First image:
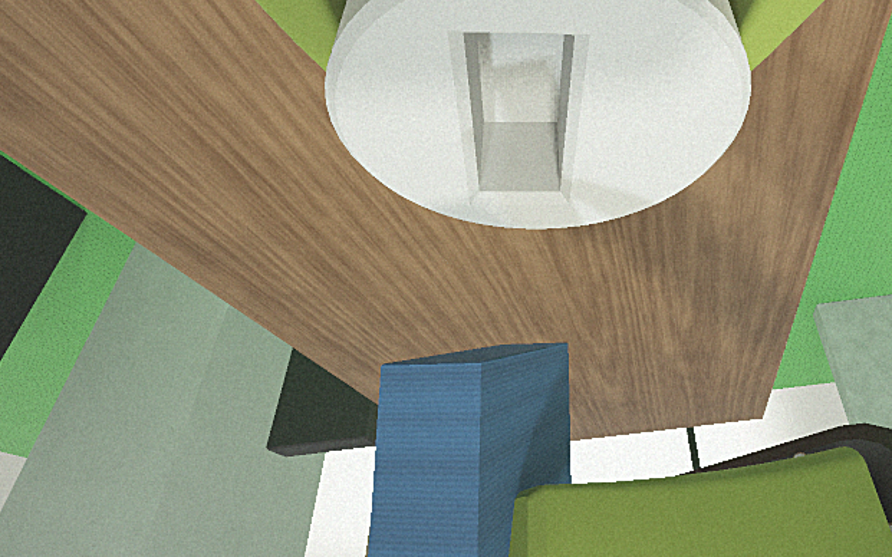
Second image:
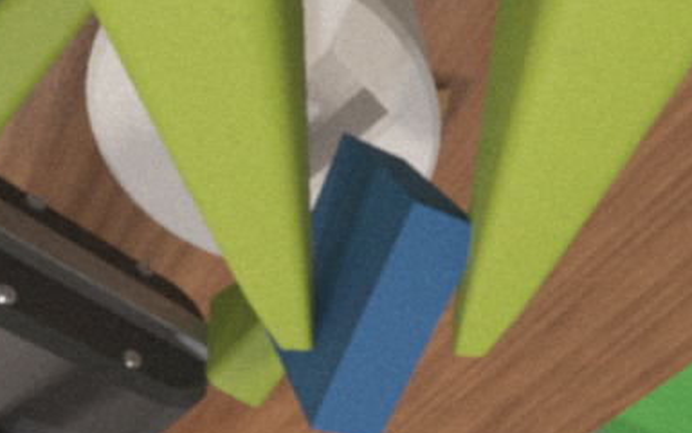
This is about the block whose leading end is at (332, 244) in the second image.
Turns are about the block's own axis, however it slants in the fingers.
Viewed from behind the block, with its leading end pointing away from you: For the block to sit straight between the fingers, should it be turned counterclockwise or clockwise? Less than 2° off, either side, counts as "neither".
Counterclockwise
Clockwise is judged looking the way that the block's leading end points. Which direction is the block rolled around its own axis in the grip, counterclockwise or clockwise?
Clockwise
